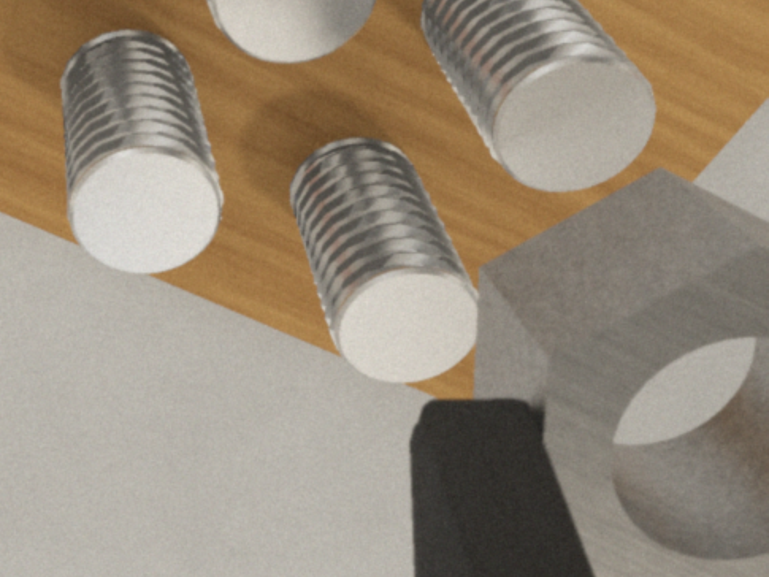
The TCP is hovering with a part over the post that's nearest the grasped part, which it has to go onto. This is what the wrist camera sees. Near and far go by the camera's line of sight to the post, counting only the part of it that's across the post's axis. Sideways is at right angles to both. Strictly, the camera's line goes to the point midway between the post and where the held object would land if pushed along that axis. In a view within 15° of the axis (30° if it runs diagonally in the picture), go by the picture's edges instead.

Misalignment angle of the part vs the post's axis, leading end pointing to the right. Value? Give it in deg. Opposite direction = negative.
-7
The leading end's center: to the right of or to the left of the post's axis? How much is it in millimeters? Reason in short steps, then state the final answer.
Leading end at (644, 347), post at (575, 128)
Gap along the axis ≈ 37.9 mm
Pushed straight on, it lands at (510, 136)
Its miss has a component of 58.3 px to the left
Scale that way ≈ 8.64 px/mm
Offset = 58.3 / 8.64 = 6.7 mm
Final answer: 6.7 mm left
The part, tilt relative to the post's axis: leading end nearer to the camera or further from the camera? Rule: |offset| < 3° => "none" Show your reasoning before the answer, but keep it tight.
Leading end at (644, 347)
10 mm back along its center line: (696, 405)
If it were straight, that would be at (692, 424)
The difference has a component of 13.6 px nearer to the camera
At about 8.43 px/mm, that's 13.6 / 8.43 = 1.6 mm
Its back end leans asin(1.6 / 10) = 9° that way, so its leading end points further from the camera
Final answer: further
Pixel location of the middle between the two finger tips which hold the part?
(709, 426)
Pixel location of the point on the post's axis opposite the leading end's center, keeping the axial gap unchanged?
(727, 338)
